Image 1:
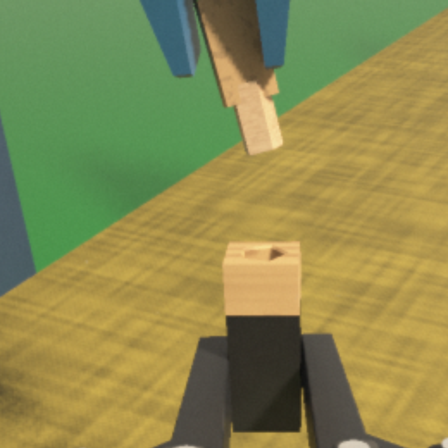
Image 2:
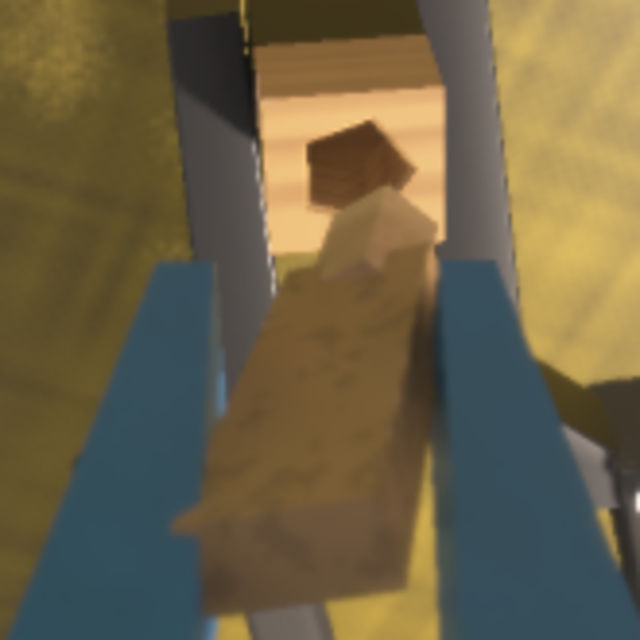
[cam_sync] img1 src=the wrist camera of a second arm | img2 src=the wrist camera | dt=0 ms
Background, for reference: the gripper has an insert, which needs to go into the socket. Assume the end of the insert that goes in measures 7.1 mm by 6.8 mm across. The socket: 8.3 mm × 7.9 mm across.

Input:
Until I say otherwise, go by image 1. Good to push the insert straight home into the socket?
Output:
No. Swing the insert's tail end 13.1 degrees to the right and 6.1 degrees nearer to the camera, pivoting on its leading end. Roll it 14.4 degrees clockwise, as seen from its tail end. Move the insert 0.8 mm to the left and 4.5 mm nearer to the camera. Then slide it straight in.
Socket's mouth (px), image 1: [262, 252]
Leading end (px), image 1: [263, 150]
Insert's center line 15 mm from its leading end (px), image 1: [241, 62]
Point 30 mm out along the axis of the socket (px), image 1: [256, 79]
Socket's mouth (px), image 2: [354, 172]
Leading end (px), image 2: [385, 233]
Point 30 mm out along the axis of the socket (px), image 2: [401, 396]
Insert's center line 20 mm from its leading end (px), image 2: [341, 379]
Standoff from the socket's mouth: 17.6 mm
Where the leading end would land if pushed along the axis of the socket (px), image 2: [359, 117]
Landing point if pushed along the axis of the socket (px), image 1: [266, 245]
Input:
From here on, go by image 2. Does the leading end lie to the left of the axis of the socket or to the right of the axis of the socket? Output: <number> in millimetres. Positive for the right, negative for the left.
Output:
1.3
